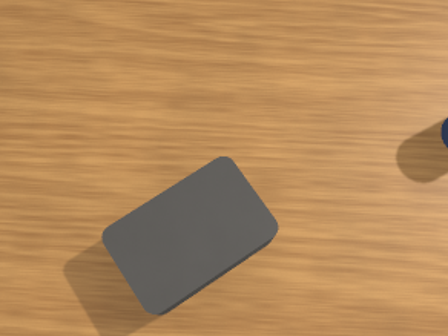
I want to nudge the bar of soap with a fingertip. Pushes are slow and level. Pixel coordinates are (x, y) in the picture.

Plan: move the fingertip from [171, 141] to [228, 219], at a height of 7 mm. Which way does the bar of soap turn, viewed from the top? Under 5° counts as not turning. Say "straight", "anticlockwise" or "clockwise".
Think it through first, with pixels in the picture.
In the picture, it goes mostly down.
The center of mass is at [191, 236].
The push's line passes right of the center of mass.
Pushing down, right of the center of mass, turns it clockwise.
Answer: clockwise
